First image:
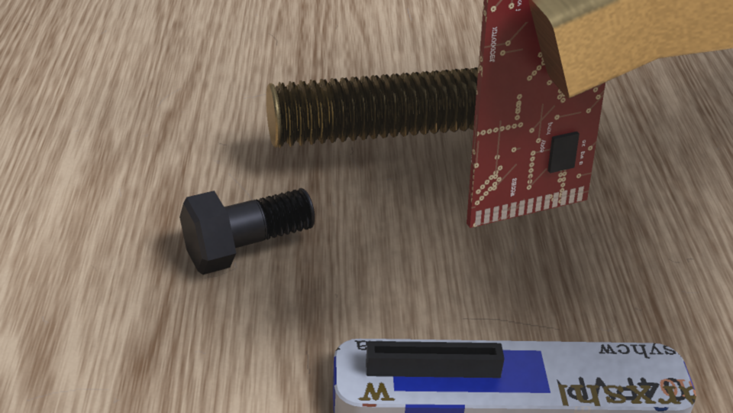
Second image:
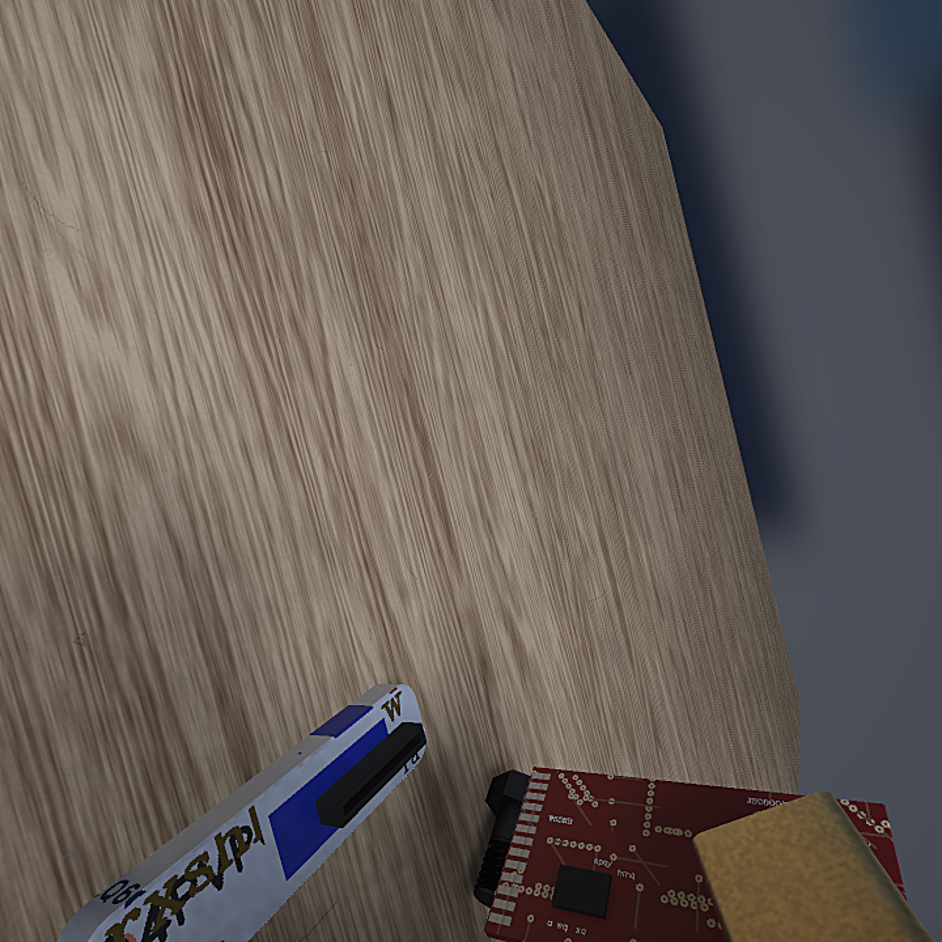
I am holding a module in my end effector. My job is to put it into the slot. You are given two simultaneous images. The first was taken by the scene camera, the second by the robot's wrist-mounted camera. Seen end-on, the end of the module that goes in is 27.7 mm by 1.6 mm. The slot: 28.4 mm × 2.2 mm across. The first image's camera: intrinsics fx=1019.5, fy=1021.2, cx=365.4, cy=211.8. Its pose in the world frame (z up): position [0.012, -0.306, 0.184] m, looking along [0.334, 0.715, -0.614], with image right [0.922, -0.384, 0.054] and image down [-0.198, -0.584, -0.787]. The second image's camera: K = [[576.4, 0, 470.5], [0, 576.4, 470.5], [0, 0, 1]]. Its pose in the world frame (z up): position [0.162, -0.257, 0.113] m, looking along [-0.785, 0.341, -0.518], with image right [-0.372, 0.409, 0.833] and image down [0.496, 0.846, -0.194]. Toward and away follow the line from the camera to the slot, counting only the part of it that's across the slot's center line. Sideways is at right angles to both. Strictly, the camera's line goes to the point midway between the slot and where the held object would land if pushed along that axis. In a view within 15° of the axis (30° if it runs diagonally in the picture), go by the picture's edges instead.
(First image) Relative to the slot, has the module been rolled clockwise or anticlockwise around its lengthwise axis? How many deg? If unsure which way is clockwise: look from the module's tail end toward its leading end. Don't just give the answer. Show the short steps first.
Across its leading end, its midline runs from (468, 226) to (585, 198)
Matched to the slot, that would run from (461, 213) to (593, 211)
So it's rolled about 20° anticlockwise
=> 20° anticlockwise
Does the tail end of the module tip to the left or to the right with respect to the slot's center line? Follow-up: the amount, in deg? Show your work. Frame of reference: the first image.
Leading end at (527, 212)
30 mm back along its center line: (543, 83)
If it were straight, that would be at (551, 87)
The difference has a component of 9.0 px to the left
At about 5.3 px/mm, that's 9.0 / 5.3 = 1.7 mm
Its tail end leans asin(1.7 / 30) = 3° that way, so its leading end points to the right
=> 3° left
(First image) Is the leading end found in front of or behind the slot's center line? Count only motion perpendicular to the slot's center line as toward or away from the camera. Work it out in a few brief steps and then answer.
The first image: leading end at (527, 212), slot at (435, 350)
The second image: leading end at (512, 842), slot at (385, 770)
Let g be the gap along the axis, d the offset away from the first image's camera, and s the offset to the right in the first image
s ≈ 15.0 mm
In the first image it looks 30.9 mm out along the axis: 0.71 g + 0.71 d - 0.03 s = 30.9
In the second image it looks 8.9 mm across the axis (down is positive): 0.92 d + 0.39 s = 8.9
Solving: g = 40.8 mm, d = 3.3 mm
=> Behind
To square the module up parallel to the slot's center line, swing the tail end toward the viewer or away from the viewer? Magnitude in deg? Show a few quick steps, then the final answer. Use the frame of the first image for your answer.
If it were straight, the module would be seen about 53° from end-on
It's seen about 56° from end-on
Its tail end leans 56 - 53 = 3° away from the viewer, so its leading end points toward the viewer
=> 3° toward
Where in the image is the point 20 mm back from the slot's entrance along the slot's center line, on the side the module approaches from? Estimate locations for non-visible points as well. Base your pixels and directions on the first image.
(444, 286)
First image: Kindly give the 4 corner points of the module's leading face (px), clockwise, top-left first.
(466, 224), (583, 196), (587, 200), (469, 228)
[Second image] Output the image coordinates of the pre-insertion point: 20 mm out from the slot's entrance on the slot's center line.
(456, 777)
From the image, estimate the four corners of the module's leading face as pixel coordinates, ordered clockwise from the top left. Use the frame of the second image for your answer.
(532, 766), (535, 772), (486, 936), (482, 930)
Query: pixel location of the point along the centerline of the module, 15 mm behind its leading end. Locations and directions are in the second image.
(597, 857)
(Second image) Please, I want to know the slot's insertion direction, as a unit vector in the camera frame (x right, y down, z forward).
[-0.83, 0.19, 0.52]
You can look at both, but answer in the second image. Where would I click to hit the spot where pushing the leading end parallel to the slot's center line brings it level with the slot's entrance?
(339, 814)
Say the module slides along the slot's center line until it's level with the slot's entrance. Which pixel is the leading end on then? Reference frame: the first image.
(501, 351)
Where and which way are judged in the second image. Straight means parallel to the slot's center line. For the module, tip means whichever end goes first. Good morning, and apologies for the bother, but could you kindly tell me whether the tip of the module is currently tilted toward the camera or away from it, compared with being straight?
Toward
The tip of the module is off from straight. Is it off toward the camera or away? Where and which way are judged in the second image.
toward
